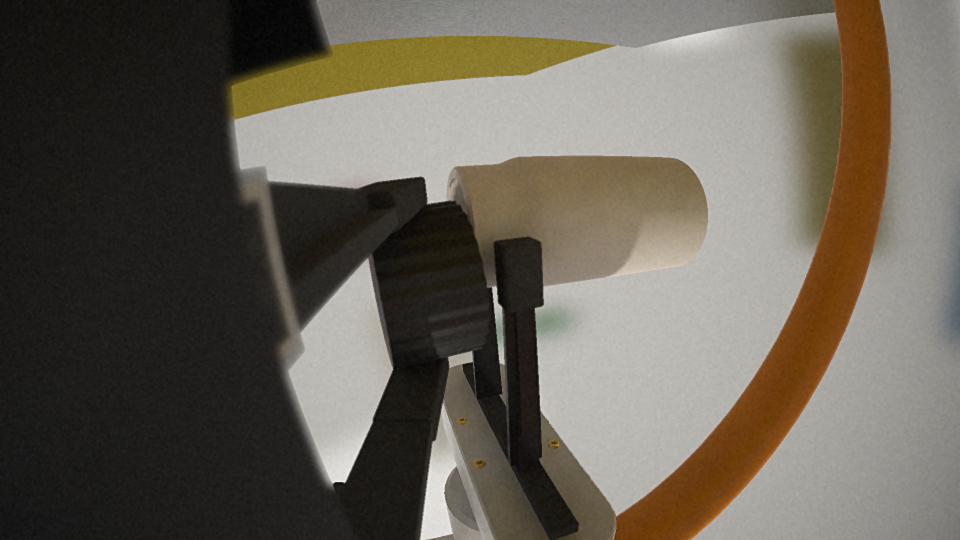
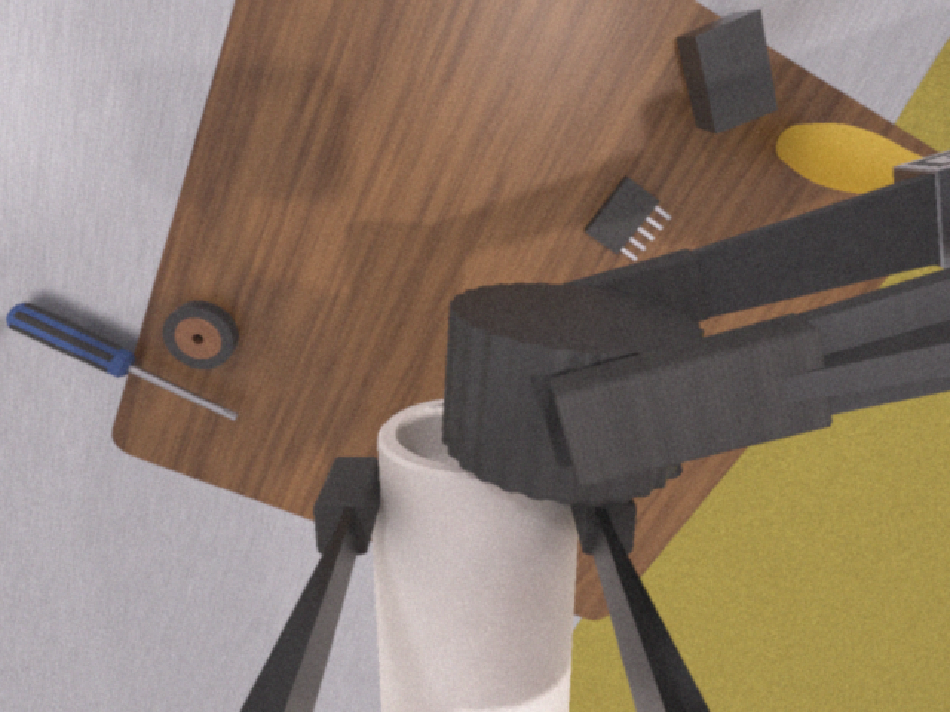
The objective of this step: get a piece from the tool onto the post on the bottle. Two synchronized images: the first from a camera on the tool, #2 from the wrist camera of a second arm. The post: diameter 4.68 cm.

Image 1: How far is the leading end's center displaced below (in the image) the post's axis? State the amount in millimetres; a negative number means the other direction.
16.7

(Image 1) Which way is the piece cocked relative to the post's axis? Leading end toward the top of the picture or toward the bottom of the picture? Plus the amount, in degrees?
4 degrees up

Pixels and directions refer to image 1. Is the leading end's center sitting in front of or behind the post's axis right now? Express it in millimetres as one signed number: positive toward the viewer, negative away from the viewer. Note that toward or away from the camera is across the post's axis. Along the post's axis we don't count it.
14.9

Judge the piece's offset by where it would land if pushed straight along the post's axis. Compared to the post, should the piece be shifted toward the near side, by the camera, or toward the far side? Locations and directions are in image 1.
Toward the far side, 14.9 mm.

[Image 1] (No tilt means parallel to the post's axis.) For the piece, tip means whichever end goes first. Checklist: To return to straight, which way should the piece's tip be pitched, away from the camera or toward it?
The tip should be pitched 3° toward the camera.

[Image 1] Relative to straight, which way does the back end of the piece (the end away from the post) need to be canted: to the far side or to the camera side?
Far side
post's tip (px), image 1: (457, 228)
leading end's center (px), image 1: (462, 275)
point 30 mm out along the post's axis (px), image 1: (377, 237)
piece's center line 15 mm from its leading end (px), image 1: (419, 283)
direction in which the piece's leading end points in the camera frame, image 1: [0.94, -0.19, 0.30]
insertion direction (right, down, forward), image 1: [0.96, -0.12, 0.24]
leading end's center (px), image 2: (557, 440)
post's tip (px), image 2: (474, 429)
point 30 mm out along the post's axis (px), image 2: (474, 308)
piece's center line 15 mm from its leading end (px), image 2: (565, 377)
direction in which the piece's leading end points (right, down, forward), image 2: [-0.07, 0.94, 0.34]
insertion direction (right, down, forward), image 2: [0.00, 0.96, 0.29]
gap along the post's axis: 3.1 mm
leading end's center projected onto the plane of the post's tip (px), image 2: (556, 453)
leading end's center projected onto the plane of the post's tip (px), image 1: (471, 274)

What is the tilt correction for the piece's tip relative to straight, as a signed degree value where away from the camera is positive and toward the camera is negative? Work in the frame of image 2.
-2°

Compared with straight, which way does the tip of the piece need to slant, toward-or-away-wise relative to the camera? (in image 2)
Toward the camera
